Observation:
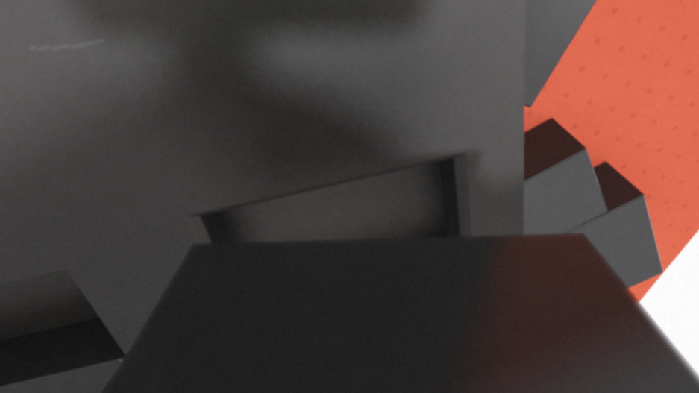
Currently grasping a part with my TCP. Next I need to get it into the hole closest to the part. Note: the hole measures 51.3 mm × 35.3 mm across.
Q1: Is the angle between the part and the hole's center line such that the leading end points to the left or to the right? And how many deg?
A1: 7° right

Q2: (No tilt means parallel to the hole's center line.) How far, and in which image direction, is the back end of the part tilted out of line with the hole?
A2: 7° to the left

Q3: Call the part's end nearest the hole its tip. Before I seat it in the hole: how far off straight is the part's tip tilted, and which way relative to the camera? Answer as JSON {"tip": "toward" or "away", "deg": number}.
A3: {"tip": "away", "deg": 9}

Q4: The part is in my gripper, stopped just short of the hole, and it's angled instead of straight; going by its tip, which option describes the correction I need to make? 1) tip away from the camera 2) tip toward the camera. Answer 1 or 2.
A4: 2

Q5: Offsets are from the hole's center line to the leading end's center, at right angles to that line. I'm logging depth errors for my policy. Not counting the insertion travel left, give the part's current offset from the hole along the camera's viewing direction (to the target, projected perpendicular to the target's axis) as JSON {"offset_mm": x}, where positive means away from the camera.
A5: {"offset_mm": -11.9}

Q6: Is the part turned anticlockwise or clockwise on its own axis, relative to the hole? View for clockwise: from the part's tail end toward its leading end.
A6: Clockwise

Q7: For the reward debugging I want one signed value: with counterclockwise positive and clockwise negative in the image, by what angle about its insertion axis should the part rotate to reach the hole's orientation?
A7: 9°

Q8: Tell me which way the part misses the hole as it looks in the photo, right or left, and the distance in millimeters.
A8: Right, 4.4 millimeters

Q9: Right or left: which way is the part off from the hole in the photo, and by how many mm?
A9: Right, 4.4 mm
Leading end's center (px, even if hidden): [387, 339]
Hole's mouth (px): [345, 259]
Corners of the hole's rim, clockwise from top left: [198, 222], [456, 162], [467, 290], [252, 340]
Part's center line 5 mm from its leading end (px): [388, 364]
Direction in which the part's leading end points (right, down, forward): [0.02, -0.42, 0.91]
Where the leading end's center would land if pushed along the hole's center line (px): [356, 211]
